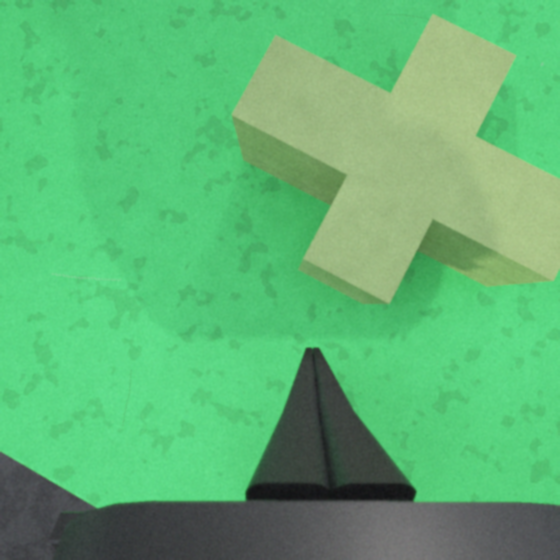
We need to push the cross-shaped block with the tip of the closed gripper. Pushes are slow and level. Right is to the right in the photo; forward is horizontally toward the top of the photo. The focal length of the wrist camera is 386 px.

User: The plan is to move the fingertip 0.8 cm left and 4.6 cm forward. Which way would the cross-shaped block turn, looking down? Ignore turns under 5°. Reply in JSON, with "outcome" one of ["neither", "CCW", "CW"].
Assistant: {"outcome": "CW"}

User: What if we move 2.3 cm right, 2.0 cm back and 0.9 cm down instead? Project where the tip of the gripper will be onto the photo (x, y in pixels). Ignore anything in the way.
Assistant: [376, 410]

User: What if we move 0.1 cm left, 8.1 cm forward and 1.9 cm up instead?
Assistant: [311, 78]

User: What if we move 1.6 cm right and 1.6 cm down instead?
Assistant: [351, 347]

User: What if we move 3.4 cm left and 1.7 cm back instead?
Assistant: [206, 408]
